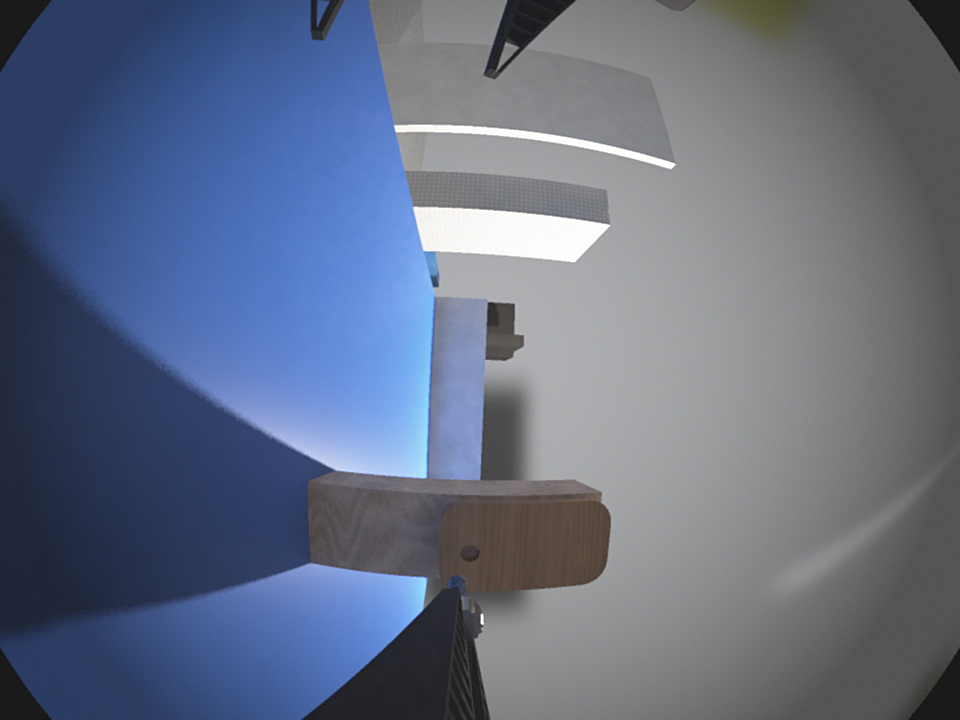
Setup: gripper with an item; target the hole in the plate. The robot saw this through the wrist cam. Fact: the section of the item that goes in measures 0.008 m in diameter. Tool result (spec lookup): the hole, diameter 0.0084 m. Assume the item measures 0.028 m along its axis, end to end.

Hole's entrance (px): [470, 553]
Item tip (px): [457, 581]
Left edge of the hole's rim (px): [460, 554]
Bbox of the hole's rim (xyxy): [460, 545, 479, 561]
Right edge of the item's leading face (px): [466, 581]
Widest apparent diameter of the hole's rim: 19 px
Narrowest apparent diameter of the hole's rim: 17 px
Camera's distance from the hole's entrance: 16.1 cm
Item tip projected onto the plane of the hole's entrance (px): [457, 570]
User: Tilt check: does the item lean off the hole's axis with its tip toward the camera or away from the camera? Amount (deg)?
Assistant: Hard to tell from this view: probably between 38 degrees toward and 5 degrees toward. A closer look or another angle would help.
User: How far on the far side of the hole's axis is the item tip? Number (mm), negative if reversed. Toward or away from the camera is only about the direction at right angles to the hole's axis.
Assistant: 8
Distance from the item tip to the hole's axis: 10 mm
